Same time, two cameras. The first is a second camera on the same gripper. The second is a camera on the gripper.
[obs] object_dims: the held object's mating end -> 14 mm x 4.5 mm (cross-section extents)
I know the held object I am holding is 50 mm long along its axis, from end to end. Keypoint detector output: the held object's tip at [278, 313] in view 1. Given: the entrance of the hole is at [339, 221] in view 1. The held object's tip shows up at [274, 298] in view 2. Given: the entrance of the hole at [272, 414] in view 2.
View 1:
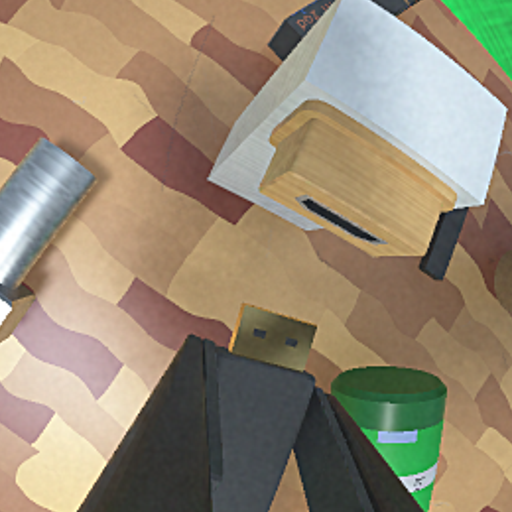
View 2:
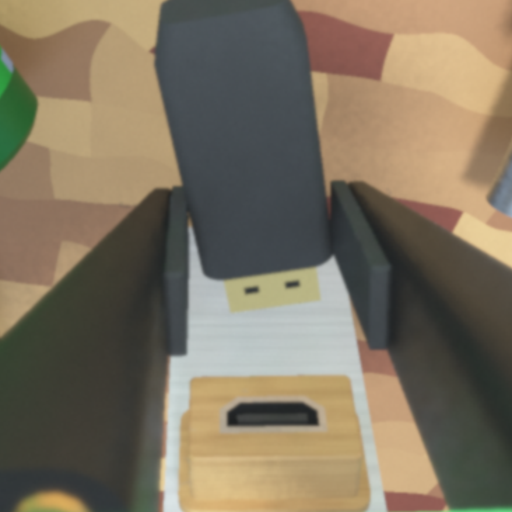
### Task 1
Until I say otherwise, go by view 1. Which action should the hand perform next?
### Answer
Swing the held object's tail end 8° to the left and 3° nearer to the camera, pivoting on its tip. Move the held object 3.2 mm to the right and 6.7 mm nearer to the camera. Then push it straight in.

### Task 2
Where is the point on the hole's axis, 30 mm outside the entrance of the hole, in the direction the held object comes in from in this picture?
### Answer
[265, 385]

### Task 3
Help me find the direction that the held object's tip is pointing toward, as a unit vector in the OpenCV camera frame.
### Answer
[0.28, -0.96, -0.07]

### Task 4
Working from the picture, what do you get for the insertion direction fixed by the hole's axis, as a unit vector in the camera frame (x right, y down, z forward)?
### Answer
[0.42, -0.91, -0.04]

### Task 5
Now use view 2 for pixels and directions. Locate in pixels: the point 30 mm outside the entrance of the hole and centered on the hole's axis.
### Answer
[274, 270]

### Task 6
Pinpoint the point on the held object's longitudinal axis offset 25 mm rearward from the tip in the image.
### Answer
[251, 166]

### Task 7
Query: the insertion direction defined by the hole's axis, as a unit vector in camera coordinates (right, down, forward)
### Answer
[0.04, 0.81, 0.58]

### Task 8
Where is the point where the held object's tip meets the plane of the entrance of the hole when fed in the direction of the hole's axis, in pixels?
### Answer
[273, 379]

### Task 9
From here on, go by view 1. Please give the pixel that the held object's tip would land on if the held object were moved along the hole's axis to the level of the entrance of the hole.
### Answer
[318, 223]
